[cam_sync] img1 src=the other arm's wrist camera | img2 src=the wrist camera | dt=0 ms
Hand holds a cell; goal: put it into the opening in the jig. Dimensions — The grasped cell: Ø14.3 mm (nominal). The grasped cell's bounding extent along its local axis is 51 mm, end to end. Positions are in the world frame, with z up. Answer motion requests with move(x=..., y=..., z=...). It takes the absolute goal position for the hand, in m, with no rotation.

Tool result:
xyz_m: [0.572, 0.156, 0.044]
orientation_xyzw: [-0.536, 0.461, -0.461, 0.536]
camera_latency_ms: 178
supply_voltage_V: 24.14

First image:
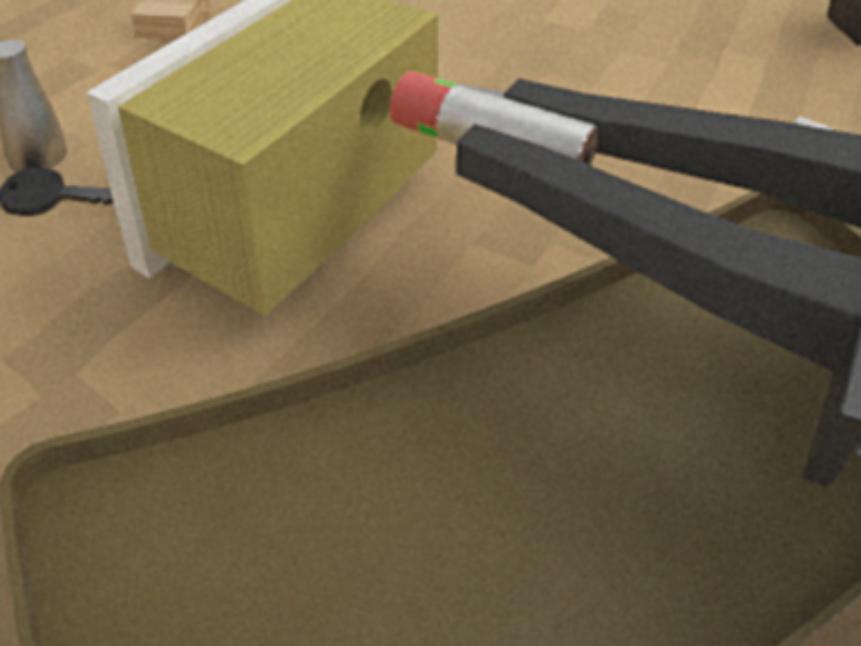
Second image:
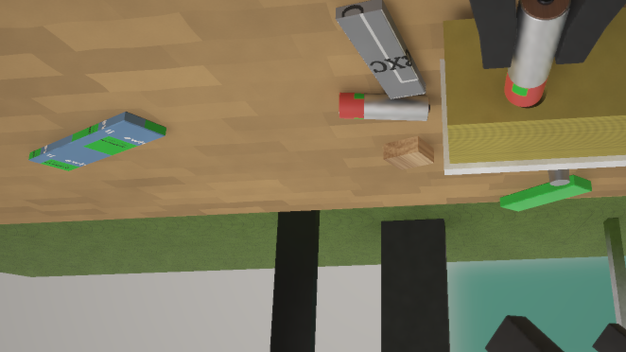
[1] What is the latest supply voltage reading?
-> 24.14 V

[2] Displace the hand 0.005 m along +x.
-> move(x=0.577, y=0.156, z=0.044)
